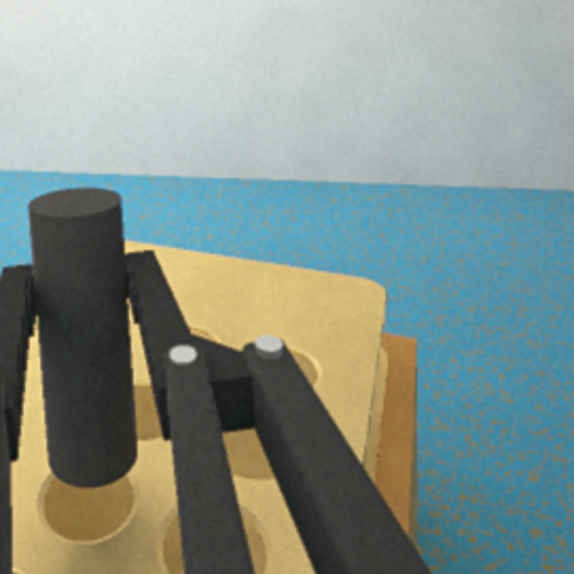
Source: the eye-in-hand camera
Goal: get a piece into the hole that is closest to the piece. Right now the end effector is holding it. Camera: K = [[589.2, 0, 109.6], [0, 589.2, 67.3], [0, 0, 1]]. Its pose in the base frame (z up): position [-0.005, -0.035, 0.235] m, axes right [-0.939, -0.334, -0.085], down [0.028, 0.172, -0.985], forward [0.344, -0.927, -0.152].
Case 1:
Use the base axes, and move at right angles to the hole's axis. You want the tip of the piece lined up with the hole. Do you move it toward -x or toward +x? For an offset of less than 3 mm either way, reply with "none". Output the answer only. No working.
none
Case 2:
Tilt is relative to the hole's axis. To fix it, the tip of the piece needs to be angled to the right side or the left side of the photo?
It needs to be angled to the right side.
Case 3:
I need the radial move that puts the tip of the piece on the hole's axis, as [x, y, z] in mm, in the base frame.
[2.0, 0.9, 0.0]
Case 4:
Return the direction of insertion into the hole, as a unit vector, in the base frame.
[0.00, 0.00, -1.00]
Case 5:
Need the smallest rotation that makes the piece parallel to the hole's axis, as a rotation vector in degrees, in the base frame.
[-4, 0, 0]
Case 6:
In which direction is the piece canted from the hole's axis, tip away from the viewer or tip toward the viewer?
toward
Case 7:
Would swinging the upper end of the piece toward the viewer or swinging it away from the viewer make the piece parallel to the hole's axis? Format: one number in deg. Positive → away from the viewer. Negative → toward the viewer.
-4
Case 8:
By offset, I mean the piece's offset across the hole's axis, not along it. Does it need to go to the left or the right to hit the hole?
left
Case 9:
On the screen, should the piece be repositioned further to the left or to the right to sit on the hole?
It should be repositioned further to the left.
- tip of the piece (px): [93, 452]
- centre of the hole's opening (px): [88, 495]
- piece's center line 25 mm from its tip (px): [86, 356]
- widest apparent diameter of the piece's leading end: 91 px
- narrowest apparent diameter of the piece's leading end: 65 px
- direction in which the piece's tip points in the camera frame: [0.07, 0.99, 0.08]
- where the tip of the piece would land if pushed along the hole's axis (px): [97, 494]
